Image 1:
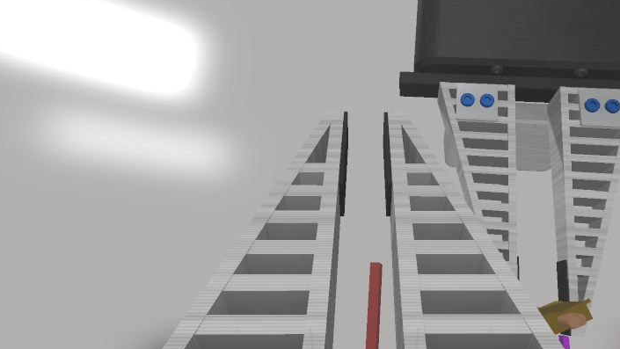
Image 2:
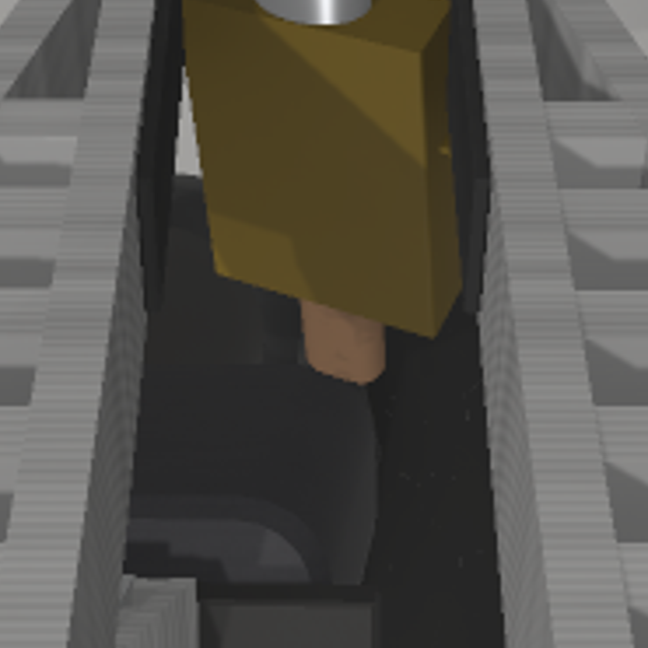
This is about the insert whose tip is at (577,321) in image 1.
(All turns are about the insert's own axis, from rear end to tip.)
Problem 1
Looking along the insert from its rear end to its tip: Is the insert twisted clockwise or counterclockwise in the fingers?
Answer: Clockwise
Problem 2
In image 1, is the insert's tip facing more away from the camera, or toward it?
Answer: Toward
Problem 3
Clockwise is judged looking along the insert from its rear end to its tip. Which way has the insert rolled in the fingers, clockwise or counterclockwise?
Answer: Clockwise
